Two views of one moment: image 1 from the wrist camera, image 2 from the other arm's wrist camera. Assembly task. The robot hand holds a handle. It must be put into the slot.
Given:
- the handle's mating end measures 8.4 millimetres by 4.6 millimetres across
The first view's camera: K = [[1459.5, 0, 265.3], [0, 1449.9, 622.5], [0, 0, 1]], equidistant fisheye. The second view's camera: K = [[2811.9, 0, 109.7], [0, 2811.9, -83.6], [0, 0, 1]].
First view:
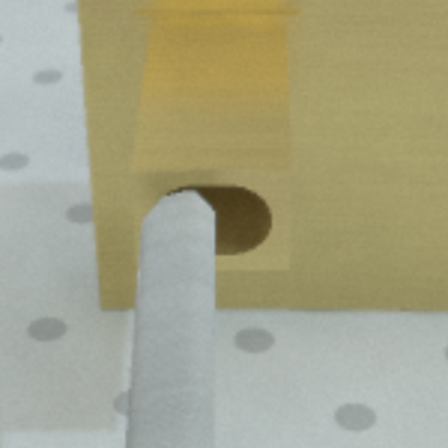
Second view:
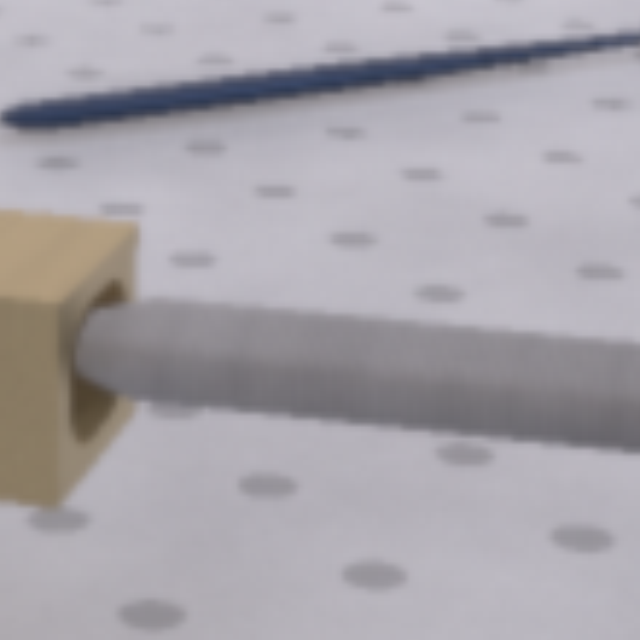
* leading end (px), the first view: [179, 203]
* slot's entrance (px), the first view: [212, 220]
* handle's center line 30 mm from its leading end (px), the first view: [172, 368]
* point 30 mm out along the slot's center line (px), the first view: [205, 389]
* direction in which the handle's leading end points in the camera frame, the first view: [-0.02, -0.76, 0.64]
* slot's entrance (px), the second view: [99, 361]
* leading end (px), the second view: [86, 342]
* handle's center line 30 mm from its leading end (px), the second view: [536, 387]
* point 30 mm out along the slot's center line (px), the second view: [539, 413]
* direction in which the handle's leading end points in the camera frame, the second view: [-0.96, -0.05, 0.27]
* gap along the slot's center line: 0 mm
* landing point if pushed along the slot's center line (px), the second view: [83, 342]
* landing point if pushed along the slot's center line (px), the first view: [179, 202]
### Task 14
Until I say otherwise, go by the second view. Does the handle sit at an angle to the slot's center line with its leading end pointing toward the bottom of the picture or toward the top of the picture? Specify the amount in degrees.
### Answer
down, 0.9 degrees
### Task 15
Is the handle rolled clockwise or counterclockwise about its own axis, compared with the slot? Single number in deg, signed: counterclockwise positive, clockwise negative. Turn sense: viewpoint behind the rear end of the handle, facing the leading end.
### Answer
16.4
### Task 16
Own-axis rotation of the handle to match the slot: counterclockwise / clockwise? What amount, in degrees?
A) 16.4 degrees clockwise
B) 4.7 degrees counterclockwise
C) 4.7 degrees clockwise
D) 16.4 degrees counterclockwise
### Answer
A
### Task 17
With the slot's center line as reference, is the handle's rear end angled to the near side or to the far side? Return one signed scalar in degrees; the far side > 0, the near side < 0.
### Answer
0.6
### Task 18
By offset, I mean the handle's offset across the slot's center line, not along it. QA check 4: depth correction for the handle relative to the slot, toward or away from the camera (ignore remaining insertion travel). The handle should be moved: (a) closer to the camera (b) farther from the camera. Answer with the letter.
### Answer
b
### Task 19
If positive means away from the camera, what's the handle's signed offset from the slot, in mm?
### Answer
-4 mm
